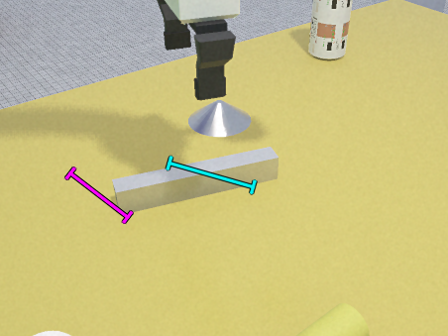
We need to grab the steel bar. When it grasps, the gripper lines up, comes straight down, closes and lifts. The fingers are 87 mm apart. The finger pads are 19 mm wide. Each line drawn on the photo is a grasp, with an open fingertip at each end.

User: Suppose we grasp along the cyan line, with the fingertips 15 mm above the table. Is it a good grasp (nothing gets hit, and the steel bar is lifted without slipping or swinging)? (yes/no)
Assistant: yes
